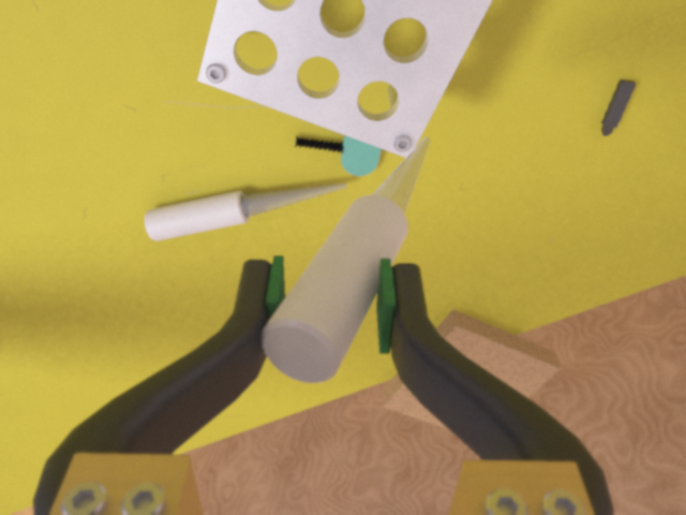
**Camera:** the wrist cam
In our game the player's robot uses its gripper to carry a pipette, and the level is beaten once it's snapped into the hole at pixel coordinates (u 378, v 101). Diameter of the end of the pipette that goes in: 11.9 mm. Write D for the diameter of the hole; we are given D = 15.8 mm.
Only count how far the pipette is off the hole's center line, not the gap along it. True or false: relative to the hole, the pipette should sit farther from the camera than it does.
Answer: False

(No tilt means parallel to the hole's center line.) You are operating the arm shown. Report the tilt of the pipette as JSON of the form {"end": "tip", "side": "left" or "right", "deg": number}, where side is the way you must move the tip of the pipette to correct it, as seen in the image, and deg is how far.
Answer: {"end": "tip", "side": "left", "deg": 19.6}

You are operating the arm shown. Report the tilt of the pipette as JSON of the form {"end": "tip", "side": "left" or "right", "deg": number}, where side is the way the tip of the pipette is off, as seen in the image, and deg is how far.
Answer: {"end": "tip", "side": "right", "deg": 19.6}

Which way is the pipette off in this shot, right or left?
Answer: It's off to the right.

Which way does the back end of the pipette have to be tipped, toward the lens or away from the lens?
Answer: Away from the lens

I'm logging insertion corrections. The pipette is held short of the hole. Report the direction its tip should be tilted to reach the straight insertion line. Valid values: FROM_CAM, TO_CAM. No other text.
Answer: TO_CAM

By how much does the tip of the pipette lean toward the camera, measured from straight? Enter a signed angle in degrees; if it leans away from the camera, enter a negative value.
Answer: -6.6°
